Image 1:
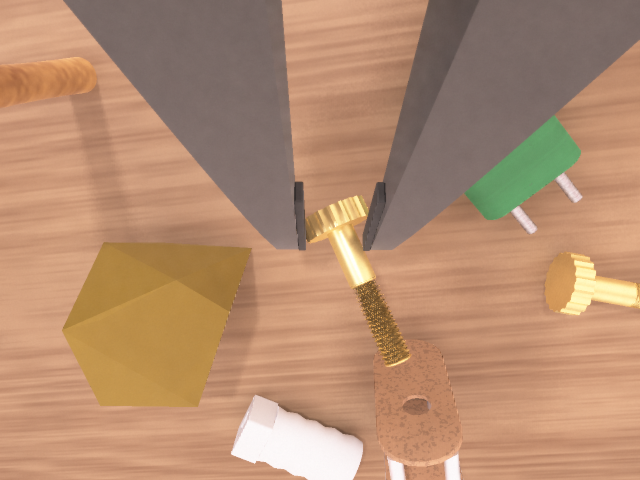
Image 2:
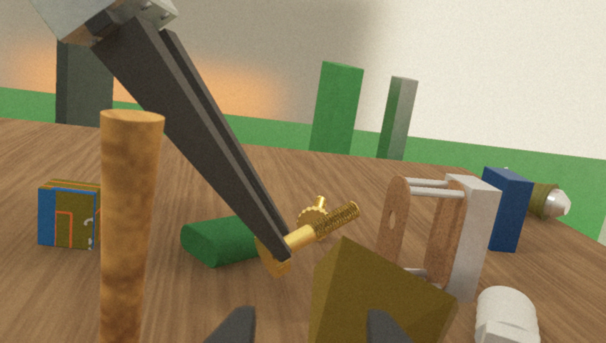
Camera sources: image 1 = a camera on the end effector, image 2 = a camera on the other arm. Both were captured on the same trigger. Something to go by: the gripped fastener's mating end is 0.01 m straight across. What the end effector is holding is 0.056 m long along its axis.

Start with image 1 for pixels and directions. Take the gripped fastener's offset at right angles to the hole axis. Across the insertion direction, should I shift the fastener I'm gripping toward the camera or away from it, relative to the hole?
I should shift it away from the camera.
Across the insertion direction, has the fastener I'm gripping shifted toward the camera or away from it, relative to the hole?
It has shifted toward the camera.
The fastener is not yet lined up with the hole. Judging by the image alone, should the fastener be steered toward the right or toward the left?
Toward the right
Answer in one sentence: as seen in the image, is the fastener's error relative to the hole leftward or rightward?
Its error is leftward.
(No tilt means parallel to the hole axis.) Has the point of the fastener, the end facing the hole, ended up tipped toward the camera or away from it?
Toward the camera
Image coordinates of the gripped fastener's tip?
(398, 361)
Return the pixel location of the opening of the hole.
(416, 404)
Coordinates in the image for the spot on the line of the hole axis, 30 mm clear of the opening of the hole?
(408, 335)
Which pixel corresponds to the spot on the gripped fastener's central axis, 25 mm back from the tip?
(368, 293)
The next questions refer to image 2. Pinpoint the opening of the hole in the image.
(391, 219)
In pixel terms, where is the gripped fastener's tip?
(354, 208)
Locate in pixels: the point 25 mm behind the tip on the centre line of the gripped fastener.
(317, 229)
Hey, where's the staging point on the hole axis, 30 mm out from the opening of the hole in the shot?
(341, 216)
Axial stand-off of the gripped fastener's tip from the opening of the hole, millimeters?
25 mm
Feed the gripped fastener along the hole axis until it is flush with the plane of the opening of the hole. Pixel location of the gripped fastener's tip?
(396, 211)
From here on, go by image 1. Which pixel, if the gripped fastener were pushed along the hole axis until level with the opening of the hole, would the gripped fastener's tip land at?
(406, 418)
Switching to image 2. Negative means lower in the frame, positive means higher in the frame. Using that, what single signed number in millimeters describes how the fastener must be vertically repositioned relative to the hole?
-5 mm
